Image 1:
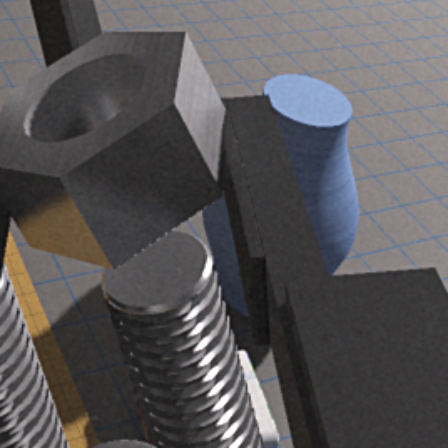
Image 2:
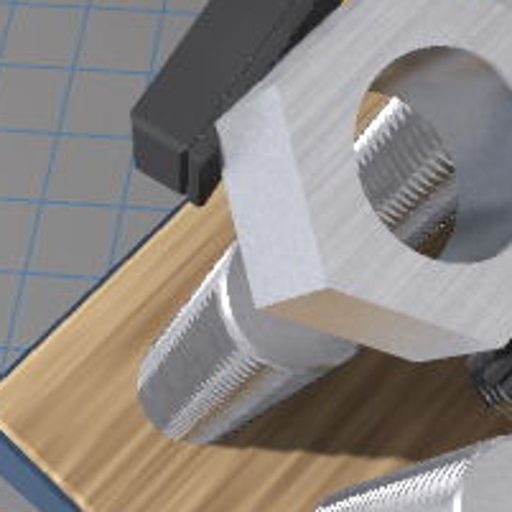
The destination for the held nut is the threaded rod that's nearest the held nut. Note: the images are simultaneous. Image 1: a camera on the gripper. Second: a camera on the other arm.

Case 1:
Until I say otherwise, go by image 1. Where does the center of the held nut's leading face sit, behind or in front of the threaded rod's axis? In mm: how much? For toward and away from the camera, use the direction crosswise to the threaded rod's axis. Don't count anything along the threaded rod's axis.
6.3 mm in front

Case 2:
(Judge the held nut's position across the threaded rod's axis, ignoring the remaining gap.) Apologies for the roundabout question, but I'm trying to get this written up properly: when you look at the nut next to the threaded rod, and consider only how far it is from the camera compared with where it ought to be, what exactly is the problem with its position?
It's too close to the camera
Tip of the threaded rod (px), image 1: (155, 266)
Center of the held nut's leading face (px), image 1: (132, 181)
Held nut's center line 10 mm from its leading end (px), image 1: (104, 131)
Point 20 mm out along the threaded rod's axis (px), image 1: (125, 167)
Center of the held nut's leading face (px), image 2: (371, 188)
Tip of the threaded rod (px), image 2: (303, 288)
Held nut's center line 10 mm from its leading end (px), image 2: (417, 169)
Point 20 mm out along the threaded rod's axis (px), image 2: (349, 246)
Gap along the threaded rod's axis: 21.2 mm
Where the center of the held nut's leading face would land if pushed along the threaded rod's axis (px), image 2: (320, 239)
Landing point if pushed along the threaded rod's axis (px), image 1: (165, 290)

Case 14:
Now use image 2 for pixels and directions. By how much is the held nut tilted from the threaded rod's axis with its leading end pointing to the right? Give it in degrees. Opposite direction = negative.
-10

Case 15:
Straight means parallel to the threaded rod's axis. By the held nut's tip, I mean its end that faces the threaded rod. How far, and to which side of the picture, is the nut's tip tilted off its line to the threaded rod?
10° to the left
